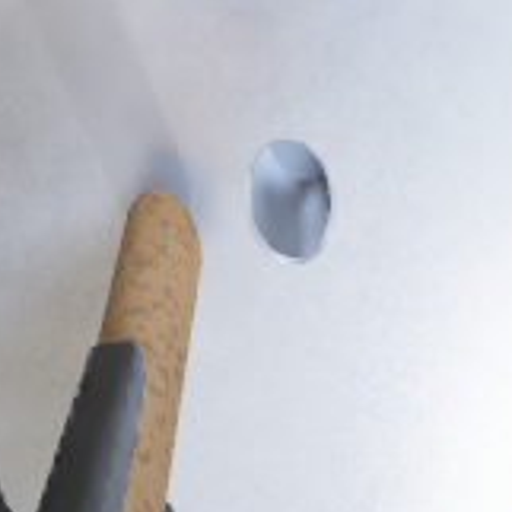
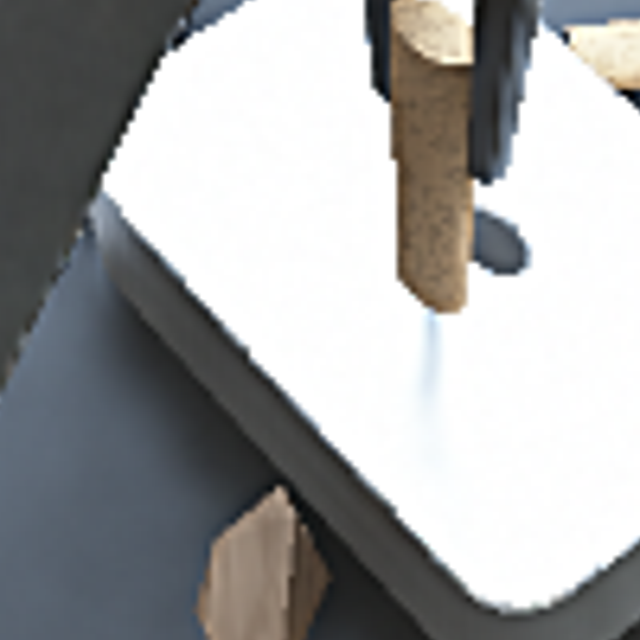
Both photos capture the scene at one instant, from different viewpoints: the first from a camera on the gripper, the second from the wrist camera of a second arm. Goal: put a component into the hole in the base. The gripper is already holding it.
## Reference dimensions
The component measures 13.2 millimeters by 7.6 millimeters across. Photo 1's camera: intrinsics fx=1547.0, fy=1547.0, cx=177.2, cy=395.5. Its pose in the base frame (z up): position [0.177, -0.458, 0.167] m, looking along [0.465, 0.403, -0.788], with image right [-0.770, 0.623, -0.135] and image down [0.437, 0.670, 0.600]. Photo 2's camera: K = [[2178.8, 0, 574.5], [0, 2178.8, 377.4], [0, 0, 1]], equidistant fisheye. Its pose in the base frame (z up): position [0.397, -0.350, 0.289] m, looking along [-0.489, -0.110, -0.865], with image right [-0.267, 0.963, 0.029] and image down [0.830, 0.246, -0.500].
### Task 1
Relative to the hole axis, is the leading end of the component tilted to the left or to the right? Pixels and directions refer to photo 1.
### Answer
Left

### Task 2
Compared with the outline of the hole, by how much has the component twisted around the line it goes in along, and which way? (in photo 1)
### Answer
Anticlockwise, 3°.

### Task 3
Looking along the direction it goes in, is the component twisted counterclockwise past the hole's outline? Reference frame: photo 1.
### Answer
Yes.

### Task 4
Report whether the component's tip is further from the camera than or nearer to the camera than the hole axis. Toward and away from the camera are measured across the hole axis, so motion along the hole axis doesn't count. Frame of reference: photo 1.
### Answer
Further

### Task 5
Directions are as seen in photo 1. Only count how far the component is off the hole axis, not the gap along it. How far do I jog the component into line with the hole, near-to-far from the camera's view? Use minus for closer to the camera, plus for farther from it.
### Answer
-5.3 mm

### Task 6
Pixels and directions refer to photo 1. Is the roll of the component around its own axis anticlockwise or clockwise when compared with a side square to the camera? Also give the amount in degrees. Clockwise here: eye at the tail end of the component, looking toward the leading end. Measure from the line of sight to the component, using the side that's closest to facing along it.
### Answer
19 deg anticlockwise
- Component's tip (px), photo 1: [163, 246]
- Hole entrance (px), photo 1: [289, 203]
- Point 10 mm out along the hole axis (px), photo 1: [281, 255]
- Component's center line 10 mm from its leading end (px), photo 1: [153, 301]
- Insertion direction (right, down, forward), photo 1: [0.14, -0.60, 0.79]
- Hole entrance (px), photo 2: [491, 240]
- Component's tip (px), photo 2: [431, 281]
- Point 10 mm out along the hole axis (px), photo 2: [490, 200]
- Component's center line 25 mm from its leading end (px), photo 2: [432, 171]
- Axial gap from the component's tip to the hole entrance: 4.6 mm
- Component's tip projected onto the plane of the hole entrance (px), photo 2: [432, 298]
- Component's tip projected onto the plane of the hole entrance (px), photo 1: [169, 223]
